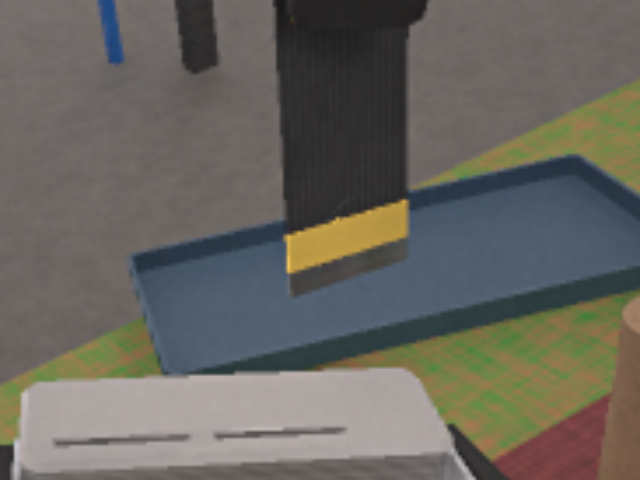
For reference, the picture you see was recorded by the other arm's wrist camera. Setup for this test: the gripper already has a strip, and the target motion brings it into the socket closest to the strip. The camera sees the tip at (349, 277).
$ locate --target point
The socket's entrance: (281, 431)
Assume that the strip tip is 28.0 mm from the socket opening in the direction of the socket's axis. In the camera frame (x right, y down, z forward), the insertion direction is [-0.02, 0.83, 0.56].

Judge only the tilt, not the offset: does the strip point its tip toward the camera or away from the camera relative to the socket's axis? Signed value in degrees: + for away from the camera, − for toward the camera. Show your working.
If it were straight, the strip would be seen about 61° from end-on
It's seen about 66° from end-on
Its back end leans 66 - 61 = 5° away from the camera, so its tip points toward the camera
Answer: -5
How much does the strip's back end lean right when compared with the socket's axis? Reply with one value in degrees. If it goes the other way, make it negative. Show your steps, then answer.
Tip at (349, 277)
30 mm back along its center line: (344, 79)
If it were straight, that would be at (381, 84)
The difference has a component of 36.7 px left
At about 7.42 px/mm, that's 36.7 / 7.42 = 4.9 mm
Its back end leans asin(4.9 / 30) = 9° that way, so its tip points right
Answer: -9
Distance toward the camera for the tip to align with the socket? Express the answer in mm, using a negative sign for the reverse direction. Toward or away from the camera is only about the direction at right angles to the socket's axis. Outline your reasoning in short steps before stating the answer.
Tip at (349, 277), socket at (281, 431)
Gap along the axis ≈ 28.0 mm
Pushed straight in, it lands at (325, 419)
Its miss has a component of 18.7 px away from the camera
Scale that way ≈ 3.64 px/mm
Offset = 18.7 / 3.64 = 5.1 mm
Answer: +5.1
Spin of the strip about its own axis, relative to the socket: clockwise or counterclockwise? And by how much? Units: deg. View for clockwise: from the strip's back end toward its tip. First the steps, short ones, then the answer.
Across its tip, its midline runs from (291, 296) to (404, 259)
Matched to the socket, that would run from (281, 287) to (416, 267)
So it's rolled about 20° counterclockwise
Answer: Counterclockwise, 20 degrees
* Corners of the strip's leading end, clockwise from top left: (290, 296), (402, 259), (405, 260), (292, 297)
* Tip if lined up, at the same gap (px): (300, 288)
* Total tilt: 11 degrees
